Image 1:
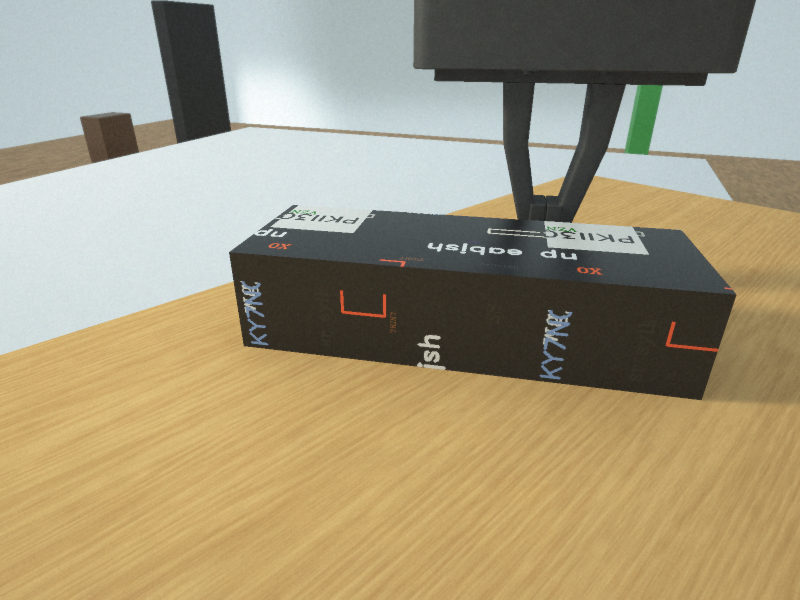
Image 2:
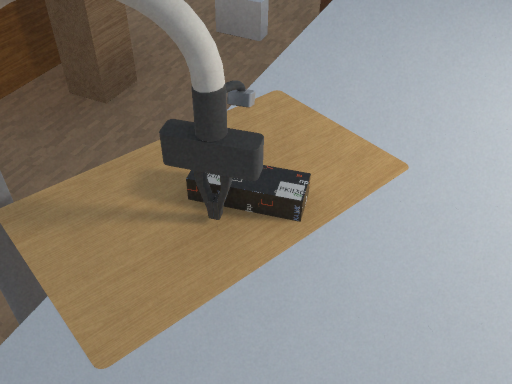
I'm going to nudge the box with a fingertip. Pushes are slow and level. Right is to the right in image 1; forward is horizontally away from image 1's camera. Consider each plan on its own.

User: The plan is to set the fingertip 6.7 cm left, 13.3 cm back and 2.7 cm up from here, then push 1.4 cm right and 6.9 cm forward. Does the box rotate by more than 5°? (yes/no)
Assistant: no

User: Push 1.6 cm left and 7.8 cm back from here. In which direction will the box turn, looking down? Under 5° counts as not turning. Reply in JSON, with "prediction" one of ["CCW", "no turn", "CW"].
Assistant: {"prediction": "CW"}

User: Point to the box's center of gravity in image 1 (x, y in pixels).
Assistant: (465, 287)

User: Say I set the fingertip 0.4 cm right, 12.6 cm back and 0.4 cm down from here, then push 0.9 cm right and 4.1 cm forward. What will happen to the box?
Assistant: It slides, and turns counterclockwise by about 15° (seen from above).

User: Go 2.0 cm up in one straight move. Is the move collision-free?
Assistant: Yes

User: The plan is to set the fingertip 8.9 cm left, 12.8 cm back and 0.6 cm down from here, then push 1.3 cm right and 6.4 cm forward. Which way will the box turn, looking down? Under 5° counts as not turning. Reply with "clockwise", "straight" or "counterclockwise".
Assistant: clockwise

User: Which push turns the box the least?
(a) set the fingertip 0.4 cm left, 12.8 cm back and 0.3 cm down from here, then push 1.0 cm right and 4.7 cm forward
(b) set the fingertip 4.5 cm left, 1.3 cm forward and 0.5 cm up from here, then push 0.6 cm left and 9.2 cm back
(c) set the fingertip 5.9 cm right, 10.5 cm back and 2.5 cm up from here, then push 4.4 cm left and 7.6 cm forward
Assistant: (b)

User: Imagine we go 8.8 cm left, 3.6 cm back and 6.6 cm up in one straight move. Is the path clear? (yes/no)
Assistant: no
